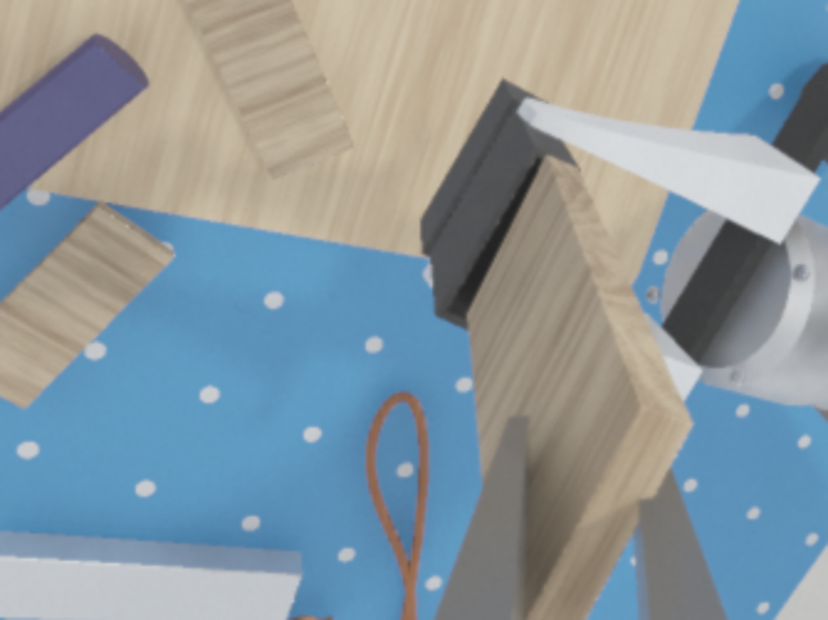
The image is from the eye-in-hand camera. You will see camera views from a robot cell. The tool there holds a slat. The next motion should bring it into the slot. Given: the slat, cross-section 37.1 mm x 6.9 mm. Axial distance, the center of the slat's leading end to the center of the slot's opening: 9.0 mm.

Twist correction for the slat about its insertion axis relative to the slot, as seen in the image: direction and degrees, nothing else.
clockwise 5°
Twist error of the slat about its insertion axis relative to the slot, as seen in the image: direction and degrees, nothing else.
counterclockwise 5°
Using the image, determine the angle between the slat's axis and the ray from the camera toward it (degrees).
24
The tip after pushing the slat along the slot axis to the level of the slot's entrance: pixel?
[517, 226]
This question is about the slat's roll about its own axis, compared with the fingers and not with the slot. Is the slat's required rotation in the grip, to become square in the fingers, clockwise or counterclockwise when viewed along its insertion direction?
Counterclockwise
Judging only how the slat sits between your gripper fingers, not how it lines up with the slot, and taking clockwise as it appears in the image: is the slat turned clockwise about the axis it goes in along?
Yes
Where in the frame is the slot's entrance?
[508, 243]
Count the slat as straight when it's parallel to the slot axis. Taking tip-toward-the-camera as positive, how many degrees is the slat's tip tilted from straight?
3 degrees
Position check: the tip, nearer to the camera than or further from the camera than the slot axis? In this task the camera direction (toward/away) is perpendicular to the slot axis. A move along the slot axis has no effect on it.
nearer
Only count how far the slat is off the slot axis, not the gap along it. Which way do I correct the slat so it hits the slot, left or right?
left
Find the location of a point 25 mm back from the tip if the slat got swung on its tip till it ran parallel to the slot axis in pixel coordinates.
[538, 291]
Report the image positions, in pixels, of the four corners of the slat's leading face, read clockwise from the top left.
[546, 154], [577, 167], [498, 325], [467, 314]
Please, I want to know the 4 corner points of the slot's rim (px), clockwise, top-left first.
[537, 157], [569, 174], [479, 326], [446, 312]
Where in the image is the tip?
[521, 241]
